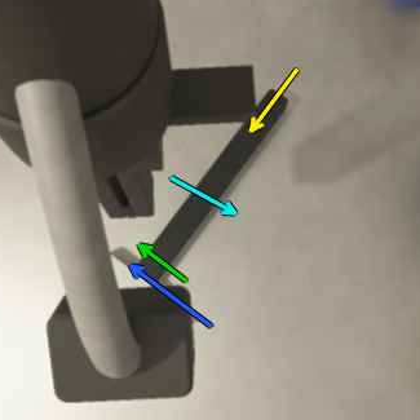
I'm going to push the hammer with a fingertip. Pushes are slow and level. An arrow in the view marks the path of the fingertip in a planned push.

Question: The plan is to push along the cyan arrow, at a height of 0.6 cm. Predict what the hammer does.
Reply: It slides, and turns clockwise by about 30° (seen from above).
